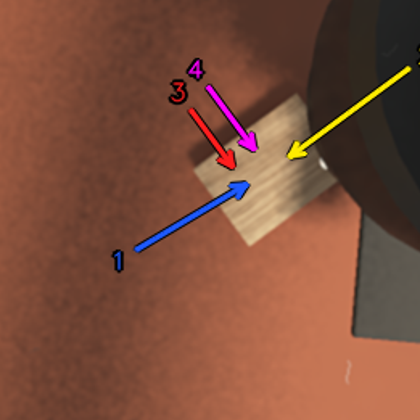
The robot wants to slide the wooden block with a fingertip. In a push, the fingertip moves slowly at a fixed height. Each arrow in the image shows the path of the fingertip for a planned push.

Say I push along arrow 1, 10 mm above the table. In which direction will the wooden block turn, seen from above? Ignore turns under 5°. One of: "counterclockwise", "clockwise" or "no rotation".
no rotation
